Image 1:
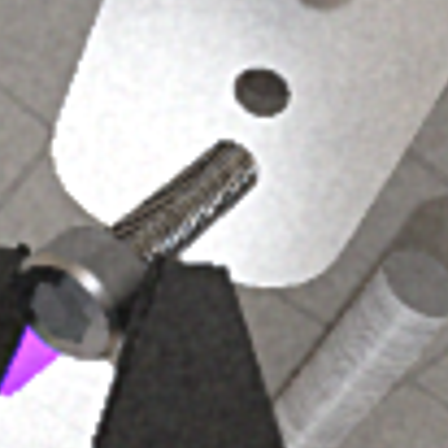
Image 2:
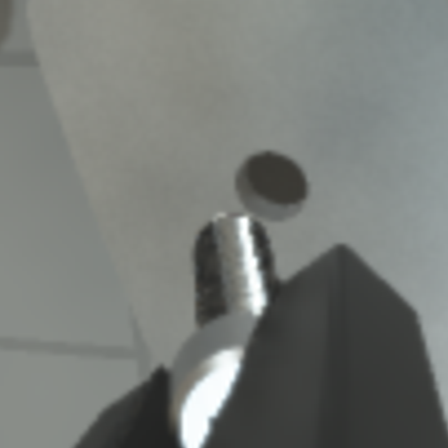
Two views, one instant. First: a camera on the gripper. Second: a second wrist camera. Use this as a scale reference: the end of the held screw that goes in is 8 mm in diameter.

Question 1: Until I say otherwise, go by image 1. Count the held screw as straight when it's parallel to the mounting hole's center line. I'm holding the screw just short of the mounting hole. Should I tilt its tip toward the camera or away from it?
Toward the camera.

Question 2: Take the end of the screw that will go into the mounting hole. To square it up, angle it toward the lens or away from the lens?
Toward the lens

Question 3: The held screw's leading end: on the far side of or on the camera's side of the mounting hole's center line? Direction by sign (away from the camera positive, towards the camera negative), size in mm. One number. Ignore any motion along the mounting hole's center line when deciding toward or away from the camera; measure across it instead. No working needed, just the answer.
0.0

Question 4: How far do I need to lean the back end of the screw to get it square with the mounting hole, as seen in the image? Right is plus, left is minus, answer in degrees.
16.0°
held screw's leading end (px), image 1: (232, 166)
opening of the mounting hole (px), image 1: (261, 92)
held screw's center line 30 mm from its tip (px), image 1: (97, 282)
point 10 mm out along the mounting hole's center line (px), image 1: (245, 132)
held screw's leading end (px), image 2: (232, 248)
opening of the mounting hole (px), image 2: (271, 186)
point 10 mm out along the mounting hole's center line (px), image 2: (250, 219)
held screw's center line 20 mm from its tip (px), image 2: (243, 333)
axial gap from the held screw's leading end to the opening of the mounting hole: 17.9 mm
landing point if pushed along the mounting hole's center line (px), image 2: (271, 186)
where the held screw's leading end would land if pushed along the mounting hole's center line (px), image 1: (260, 92)
